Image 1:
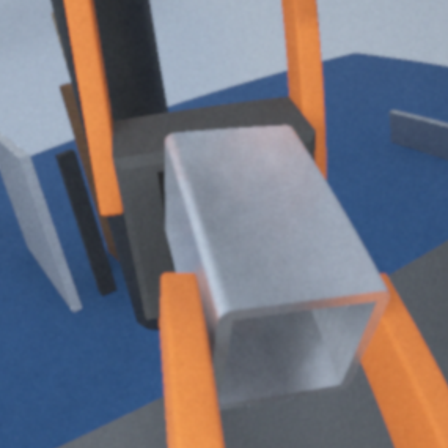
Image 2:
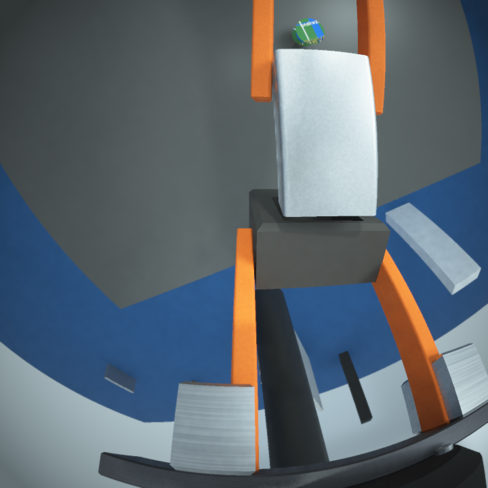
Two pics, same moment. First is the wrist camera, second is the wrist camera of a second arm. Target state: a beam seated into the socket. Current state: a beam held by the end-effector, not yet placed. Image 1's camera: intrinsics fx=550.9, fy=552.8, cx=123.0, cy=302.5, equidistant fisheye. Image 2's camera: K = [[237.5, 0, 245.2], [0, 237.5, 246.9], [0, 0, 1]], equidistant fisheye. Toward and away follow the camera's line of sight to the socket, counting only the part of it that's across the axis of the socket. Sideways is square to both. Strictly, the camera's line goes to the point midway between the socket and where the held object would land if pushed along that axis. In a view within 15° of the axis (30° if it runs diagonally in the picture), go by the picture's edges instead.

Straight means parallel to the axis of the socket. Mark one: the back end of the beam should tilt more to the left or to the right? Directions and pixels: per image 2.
right

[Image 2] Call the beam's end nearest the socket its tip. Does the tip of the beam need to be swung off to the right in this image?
No.

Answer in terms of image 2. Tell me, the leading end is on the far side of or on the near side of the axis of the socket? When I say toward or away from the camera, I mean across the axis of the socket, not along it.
Near side

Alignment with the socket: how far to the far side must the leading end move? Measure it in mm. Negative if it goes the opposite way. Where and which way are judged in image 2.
11.2

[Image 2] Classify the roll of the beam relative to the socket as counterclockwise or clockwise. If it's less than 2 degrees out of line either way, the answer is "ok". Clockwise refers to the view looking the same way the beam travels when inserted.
Clockwise

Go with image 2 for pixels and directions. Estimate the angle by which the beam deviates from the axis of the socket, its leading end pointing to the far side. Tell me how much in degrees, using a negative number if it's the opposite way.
-6

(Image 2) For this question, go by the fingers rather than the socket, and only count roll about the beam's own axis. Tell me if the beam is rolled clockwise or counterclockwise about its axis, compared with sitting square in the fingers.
Counterclockwise
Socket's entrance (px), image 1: (225, 215)
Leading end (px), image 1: (227, 182)
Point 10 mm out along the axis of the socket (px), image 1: (232, 237)
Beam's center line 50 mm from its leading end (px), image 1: (293, 353)
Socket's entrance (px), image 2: (313, 207)
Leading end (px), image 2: (322, 206)
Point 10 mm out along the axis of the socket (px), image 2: (315, 183)
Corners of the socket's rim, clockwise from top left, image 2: (271, 197), (334, 198), (364, 220), (283, 220)
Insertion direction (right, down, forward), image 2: [0.01, 0.89, 0.45]
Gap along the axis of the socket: 3.8 mm
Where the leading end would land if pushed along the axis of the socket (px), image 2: (321, 216)
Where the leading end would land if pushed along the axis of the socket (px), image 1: (224, 175)
